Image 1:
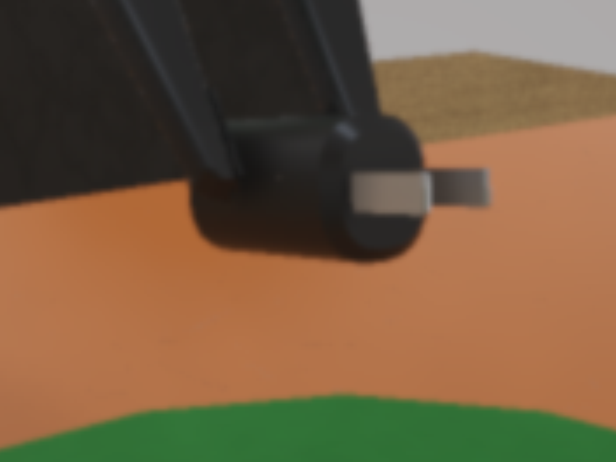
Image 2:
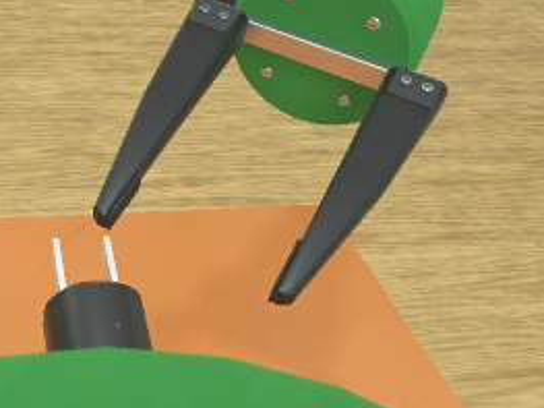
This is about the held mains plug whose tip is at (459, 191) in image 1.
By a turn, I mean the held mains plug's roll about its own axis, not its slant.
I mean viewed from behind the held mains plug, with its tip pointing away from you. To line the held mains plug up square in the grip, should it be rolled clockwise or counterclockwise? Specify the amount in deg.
Counterclockwise, 6.6°

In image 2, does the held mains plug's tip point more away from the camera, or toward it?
Away

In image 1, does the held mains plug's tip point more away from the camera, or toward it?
Toward

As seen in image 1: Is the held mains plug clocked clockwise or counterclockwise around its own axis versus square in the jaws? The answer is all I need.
Counterclockwise
